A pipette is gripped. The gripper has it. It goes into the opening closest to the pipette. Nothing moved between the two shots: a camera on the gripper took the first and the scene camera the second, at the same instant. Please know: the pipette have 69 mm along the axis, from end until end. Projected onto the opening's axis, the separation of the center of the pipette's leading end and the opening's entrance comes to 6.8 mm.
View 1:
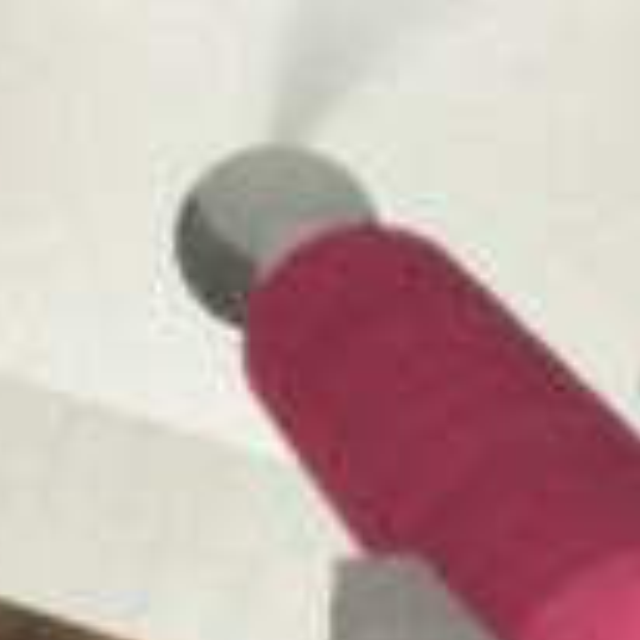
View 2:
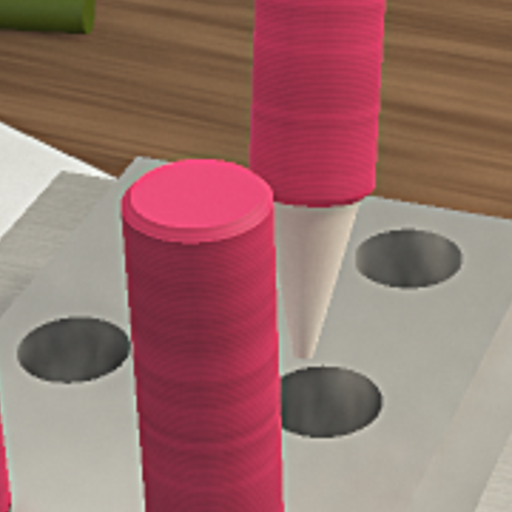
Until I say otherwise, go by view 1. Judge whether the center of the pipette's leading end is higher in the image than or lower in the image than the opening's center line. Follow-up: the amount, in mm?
Higher, 2 mm
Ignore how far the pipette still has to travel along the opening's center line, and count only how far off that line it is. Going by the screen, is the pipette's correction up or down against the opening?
The correction is down on the screen.
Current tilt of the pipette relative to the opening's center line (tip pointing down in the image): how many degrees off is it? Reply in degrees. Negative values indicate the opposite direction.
-2
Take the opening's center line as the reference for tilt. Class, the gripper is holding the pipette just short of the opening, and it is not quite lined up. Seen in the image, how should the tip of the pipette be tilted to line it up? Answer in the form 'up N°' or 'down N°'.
down 2°
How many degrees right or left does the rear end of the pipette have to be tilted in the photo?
17° left.
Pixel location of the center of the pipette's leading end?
[272, 236]
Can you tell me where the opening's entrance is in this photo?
[276, 242]
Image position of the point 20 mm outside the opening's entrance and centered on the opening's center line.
[264, 322]
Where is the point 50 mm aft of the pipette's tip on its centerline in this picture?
[522, 526]
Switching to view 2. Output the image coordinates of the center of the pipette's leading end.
[303, 355]
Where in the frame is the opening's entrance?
[322, 401]
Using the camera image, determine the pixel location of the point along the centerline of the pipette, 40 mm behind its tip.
[318, 26]
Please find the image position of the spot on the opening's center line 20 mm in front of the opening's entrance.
[320, 264]
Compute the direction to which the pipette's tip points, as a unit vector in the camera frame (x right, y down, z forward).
[-0.03, 0.95, 0.30]
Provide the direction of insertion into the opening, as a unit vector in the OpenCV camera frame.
[0.05, 0.83, 0.55]
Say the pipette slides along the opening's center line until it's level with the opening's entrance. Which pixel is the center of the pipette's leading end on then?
[304, 400]
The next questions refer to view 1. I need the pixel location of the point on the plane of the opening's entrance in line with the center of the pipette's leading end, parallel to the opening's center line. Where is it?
[276, 211]
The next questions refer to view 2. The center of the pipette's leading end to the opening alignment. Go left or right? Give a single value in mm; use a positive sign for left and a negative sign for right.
-2
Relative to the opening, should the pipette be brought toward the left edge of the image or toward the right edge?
It should be brought toward the right edge.
